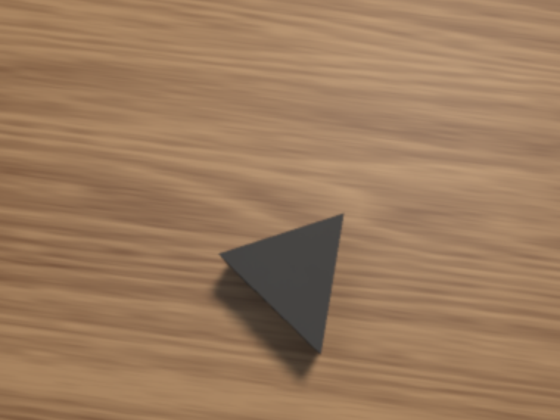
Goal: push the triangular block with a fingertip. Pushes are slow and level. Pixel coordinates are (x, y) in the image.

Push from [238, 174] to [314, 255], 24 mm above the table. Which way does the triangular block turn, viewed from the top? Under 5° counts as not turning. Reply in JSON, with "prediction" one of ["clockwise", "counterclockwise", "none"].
{"prediction": "clockwise"}
